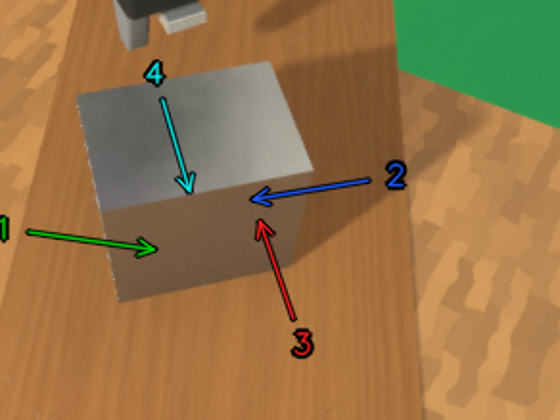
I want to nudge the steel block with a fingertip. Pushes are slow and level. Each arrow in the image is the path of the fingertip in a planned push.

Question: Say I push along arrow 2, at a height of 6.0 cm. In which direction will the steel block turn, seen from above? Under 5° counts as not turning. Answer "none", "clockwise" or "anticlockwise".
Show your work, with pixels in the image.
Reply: The push goes from (368, 180) to (253, 199).
In the image, it goes mostly left.
The center of mass is at (190, 187). Projected to the push's height, it's at (190, 161).
The push's line passes below the center of mass.
Pushing left, below the center of mass, turns it clockwise.
Answer: clockwise
